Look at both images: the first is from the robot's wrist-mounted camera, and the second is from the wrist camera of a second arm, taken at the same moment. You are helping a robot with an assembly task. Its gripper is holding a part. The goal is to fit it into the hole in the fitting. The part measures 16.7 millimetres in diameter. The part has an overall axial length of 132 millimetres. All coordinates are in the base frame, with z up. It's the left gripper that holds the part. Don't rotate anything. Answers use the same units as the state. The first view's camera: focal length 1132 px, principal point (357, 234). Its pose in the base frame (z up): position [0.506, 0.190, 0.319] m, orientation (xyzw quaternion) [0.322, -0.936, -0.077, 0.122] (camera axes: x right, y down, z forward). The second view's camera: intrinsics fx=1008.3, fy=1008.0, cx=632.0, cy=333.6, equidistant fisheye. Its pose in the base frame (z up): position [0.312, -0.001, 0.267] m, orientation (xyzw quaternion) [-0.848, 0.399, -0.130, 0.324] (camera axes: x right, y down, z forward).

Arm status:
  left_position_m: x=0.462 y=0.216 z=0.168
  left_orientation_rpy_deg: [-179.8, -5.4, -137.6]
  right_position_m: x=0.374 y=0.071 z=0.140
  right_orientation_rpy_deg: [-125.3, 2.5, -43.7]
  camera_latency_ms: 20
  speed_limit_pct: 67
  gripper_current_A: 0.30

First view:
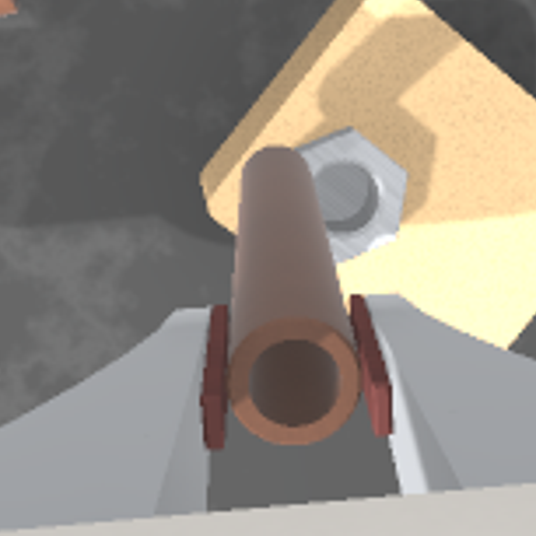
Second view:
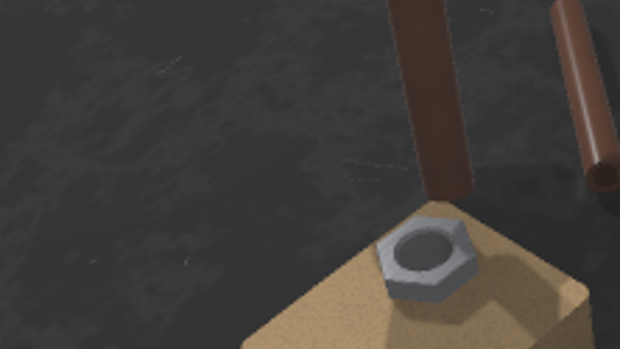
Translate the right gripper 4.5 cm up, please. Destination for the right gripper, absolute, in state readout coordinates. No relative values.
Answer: x=0.374 y=0.071 z=0.185
